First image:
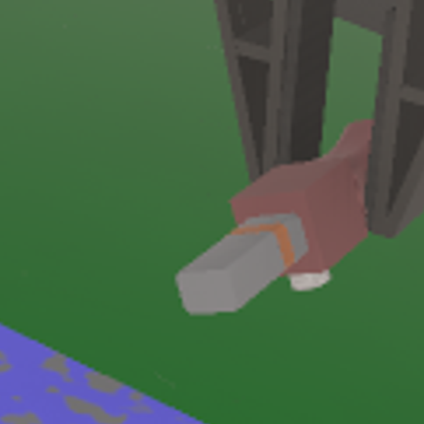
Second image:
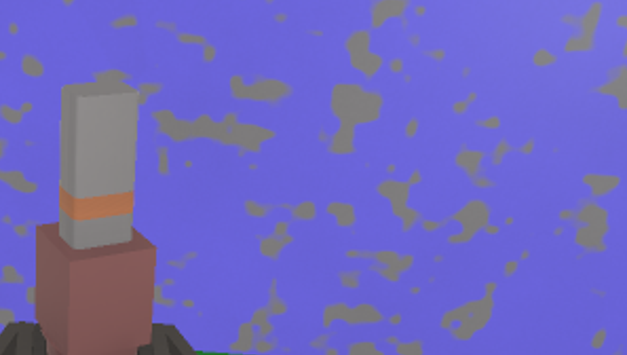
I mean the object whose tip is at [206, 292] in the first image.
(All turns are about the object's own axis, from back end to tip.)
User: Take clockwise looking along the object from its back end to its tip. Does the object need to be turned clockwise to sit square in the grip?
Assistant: No
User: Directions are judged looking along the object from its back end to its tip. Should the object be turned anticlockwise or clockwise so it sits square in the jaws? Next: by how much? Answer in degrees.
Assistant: Anticlockwise, 23°
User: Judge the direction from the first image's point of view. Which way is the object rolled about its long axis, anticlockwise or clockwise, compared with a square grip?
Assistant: Anticlockwise
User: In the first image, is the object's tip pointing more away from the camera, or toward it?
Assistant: Toward
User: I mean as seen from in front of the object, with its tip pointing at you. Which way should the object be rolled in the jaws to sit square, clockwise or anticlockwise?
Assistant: Clockwise
